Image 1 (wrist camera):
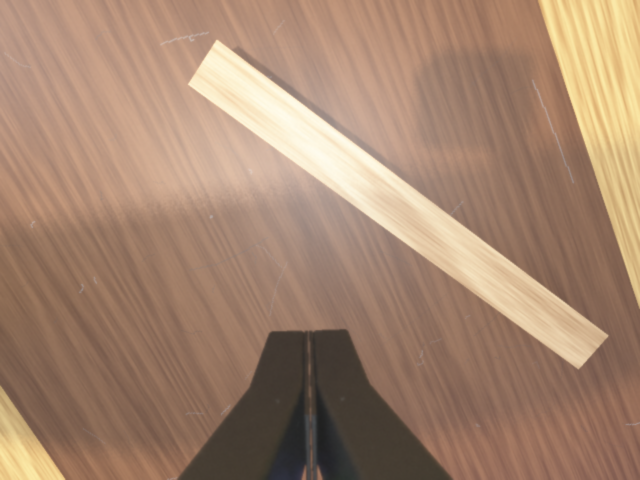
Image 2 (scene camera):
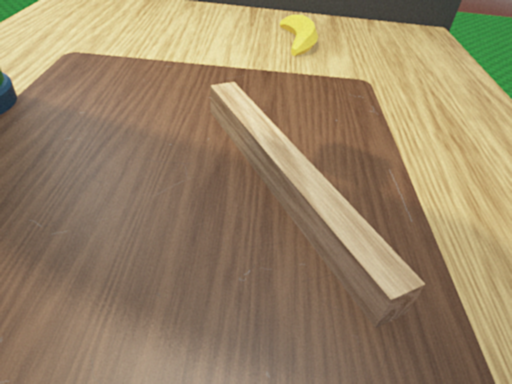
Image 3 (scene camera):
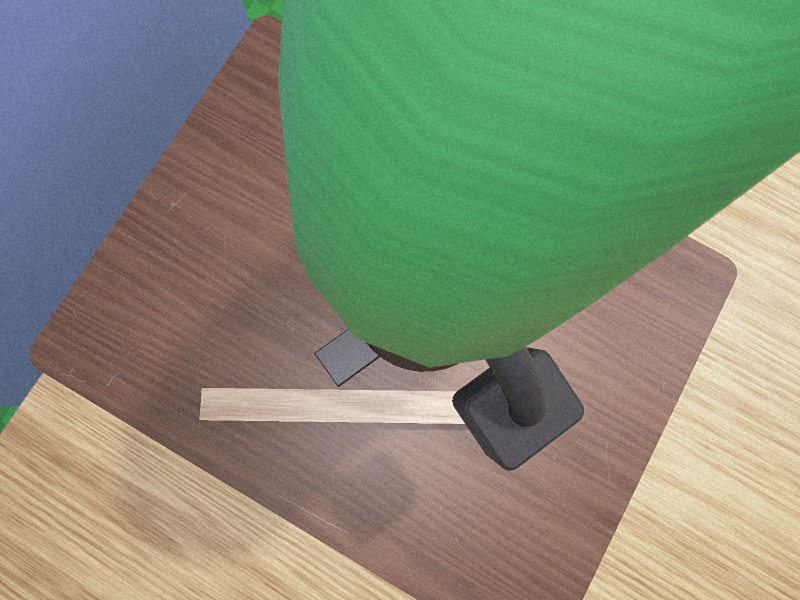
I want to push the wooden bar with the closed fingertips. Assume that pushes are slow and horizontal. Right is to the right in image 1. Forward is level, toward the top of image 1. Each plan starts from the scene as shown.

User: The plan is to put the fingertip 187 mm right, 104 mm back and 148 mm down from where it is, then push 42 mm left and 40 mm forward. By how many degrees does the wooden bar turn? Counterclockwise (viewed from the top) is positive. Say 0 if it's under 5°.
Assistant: 0

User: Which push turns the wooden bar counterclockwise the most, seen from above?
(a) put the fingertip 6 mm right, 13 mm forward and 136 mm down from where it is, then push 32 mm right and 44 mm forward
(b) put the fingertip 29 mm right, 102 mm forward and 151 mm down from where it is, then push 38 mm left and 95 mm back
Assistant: (b)
